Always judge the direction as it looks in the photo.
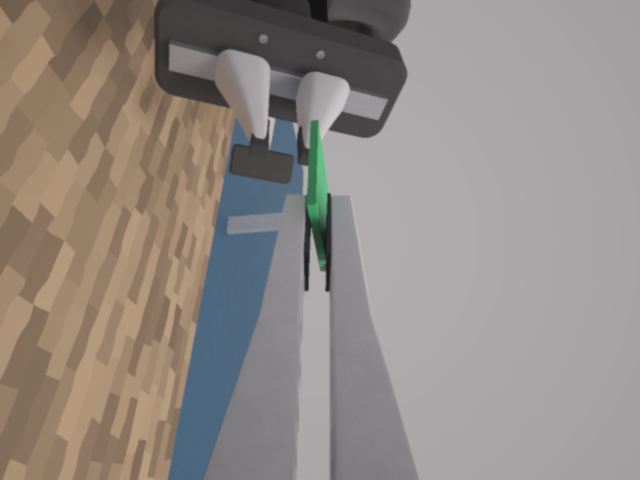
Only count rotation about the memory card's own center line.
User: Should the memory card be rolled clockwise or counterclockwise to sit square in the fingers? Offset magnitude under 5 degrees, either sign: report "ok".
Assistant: Clockwise
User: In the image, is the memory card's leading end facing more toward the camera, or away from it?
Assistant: Away
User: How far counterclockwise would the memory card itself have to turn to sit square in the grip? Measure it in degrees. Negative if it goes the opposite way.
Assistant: -7.9
